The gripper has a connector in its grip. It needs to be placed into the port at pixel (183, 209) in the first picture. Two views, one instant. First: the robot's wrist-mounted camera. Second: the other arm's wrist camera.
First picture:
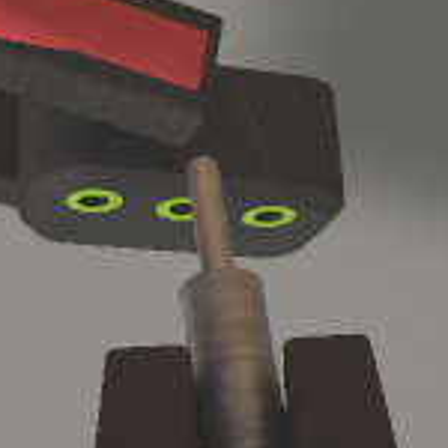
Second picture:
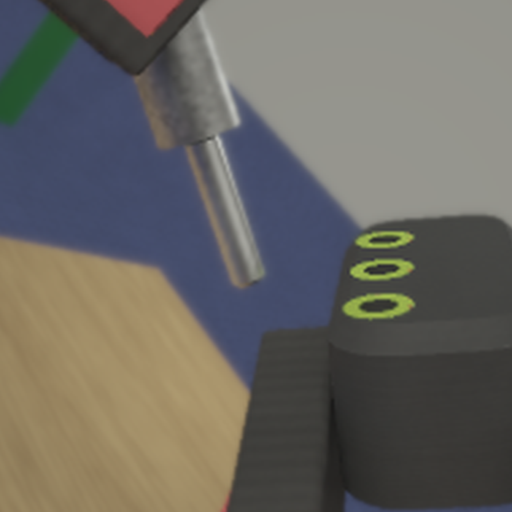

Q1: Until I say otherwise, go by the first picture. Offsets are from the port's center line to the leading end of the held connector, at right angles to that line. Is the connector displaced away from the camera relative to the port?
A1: No
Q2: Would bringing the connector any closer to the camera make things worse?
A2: Yes
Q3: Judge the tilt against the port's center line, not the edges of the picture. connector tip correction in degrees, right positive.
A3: 4
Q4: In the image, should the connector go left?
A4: Yes
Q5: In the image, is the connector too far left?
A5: No
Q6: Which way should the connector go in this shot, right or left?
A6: It should go left.
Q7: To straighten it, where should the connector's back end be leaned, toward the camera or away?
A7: It should be leaned away from the camera.
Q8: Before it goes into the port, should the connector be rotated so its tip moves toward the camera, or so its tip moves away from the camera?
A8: It should be rotated so its tip moves toward the camera.
